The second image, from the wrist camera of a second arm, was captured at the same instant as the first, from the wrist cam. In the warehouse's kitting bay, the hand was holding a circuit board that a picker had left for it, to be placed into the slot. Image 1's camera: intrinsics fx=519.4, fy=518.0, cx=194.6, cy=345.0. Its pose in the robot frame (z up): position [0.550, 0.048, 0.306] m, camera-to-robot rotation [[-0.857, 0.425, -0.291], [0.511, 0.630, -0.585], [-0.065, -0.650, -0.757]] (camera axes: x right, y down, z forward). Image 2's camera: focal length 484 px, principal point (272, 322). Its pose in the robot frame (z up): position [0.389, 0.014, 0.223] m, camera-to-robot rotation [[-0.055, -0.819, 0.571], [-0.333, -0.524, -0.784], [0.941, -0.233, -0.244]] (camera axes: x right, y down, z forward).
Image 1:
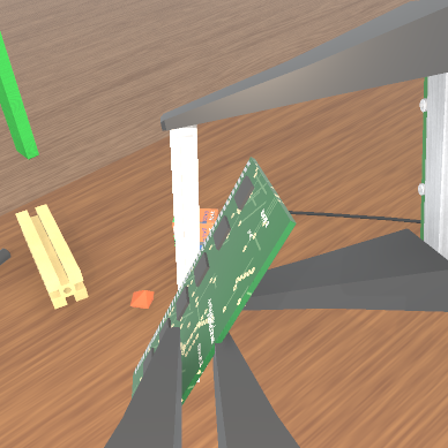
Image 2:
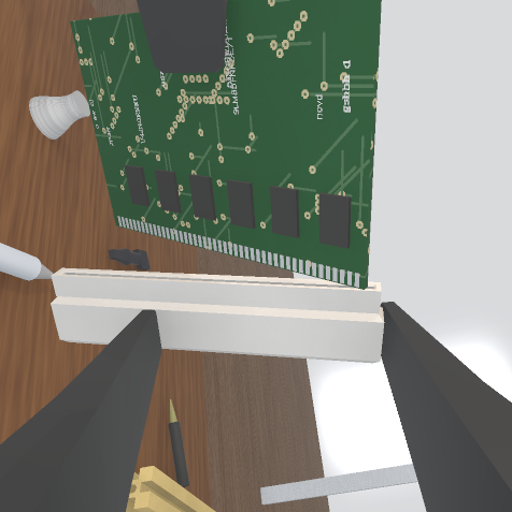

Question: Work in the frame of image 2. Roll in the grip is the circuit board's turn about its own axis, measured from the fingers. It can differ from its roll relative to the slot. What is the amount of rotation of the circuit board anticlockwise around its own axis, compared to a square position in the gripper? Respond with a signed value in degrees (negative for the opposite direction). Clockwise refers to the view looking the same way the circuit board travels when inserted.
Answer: -29

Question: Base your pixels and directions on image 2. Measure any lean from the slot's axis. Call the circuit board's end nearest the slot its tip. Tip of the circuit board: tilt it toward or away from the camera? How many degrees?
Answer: Toward, 2°

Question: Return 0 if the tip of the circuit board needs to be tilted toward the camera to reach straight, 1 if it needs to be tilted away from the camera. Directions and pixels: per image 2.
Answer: 0

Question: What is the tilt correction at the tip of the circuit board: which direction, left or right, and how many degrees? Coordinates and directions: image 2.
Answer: Left, 3°

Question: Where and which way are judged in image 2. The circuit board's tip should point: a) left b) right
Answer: a

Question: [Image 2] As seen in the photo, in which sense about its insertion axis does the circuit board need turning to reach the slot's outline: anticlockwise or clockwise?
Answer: anticlockwise
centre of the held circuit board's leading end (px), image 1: (187, 278)
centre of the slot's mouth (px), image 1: (188, 276)
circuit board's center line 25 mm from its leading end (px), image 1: (190, 311)
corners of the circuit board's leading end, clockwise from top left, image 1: (246, 163), (250, 165), (139, 369), (135, 368)
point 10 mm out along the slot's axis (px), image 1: (188, 287)
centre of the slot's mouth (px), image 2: (210, 278)
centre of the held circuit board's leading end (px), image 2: (219, 251)
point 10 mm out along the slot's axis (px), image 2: (208, 246)
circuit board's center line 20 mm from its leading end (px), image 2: (210, 182)
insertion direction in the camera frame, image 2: [0.02, 0.88, 0.47]
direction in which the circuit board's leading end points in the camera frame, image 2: [0.06, 0.86, 0.50]
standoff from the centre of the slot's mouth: 0.9 cm
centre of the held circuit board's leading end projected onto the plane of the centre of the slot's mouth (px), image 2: (221, 278)
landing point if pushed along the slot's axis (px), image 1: (186, 268)

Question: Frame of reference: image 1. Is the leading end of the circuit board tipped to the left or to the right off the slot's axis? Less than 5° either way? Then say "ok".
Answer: ok

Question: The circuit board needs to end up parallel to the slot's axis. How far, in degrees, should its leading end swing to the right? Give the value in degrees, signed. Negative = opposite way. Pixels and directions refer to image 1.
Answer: 3
